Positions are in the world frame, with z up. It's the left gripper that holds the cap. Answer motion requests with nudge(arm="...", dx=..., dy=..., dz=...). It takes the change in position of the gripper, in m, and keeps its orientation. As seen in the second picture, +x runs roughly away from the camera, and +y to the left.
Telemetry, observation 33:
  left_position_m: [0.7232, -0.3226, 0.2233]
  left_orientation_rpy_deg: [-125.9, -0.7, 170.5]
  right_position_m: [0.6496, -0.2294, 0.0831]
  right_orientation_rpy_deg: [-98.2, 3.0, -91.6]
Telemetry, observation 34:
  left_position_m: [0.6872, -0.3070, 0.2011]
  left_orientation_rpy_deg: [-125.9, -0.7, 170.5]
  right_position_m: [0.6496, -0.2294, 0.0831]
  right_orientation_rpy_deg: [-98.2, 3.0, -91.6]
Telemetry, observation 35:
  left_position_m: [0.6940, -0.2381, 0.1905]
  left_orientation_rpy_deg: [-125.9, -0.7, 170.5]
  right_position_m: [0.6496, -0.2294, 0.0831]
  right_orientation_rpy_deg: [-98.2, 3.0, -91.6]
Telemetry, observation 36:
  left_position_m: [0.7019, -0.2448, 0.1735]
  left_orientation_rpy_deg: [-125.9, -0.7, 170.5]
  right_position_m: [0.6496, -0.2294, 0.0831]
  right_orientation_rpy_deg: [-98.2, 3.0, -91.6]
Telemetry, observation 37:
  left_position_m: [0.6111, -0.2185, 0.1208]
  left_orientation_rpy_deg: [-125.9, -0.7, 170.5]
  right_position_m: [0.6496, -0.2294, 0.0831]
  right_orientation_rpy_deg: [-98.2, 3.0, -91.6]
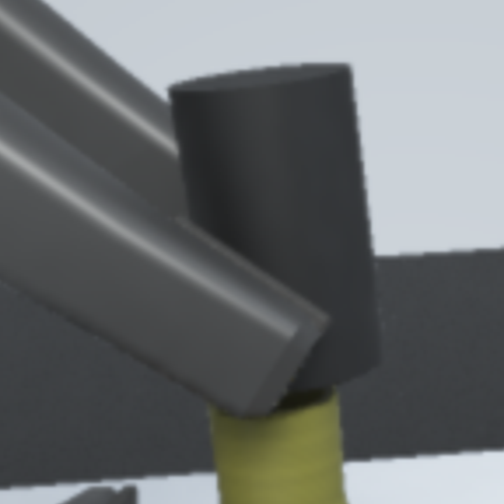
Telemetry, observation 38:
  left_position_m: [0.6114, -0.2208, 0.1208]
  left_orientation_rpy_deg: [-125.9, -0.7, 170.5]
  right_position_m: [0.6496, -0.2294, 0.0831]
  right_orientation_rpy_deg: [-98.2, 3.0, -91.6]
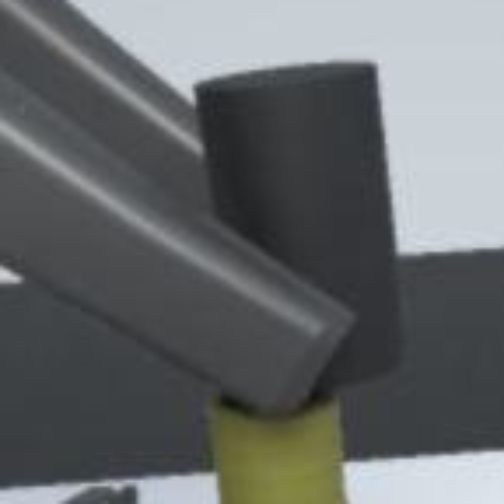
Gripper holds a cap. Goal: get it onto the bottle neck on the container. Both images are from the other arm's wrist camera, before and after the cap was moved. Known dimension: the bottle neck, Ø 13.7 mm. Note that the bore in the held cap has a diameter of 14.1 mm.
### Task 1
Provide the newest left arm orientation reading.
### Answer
[-125.9, -0.7, 170.5]
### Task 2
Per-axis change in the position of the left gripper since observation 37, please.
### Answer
[0.0003, -0.0023, 0.0000]
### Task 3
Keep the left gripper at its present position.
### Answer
nudge(arm="left", dx=0.0000, dy=0.0000, dz=0.0000)
